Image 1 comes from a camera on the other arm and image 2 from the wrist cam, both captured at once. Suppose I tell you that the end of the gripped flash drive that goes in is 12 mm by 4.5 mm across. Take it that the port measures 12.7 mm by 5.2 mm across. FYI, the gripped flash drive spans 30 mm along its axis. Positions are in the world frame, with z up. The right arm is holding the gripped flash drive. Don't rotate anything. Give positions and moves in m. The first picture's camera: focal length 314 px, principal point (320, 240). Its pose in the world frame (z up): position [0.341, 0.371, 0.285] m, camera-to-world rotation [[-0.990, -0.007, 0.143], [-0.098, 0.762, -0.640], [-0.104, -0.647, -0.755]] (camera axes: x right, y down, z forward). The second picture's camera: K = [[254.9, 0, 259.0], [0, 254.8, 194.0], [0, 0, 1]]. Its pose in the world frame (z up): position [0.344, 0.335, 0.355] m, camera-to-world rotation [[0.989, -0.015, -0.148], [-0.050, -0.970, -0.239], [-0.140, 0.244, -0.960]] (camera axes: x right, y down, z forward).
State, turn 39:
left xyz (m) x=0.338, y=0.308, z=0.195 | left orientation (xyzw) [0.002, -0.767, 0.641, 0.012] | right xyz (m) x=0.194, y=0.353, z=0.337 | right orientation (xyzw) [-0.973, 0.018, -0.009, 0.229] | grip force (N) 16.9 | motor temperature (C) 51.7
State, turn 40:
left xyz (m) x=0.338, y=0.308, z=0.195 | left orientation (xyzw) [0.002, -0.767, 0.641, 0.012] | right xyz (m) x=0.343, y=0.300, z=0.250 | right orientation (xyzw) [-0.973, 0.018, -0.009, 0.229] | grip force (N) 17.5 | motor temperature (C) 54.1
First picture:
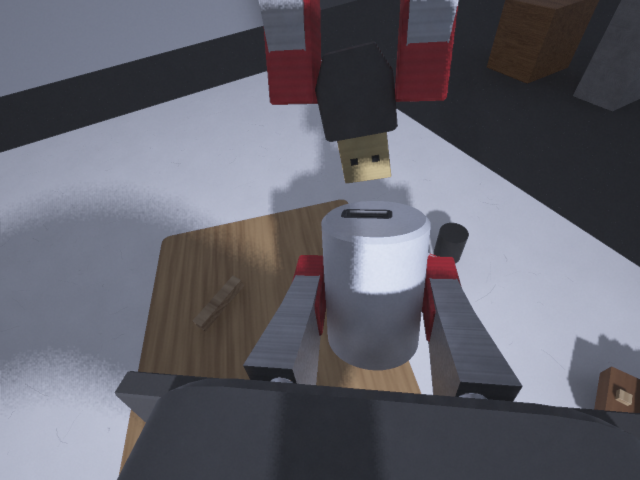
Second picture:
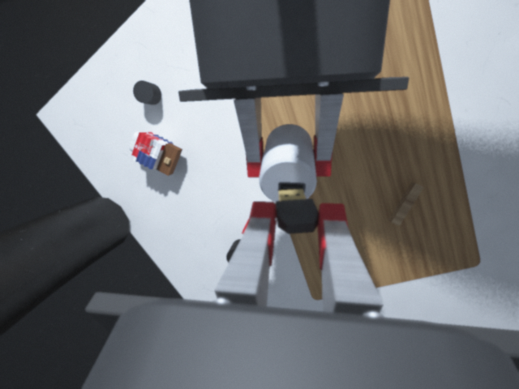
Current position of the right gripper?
x=0.343, y=0.300, z=0.250
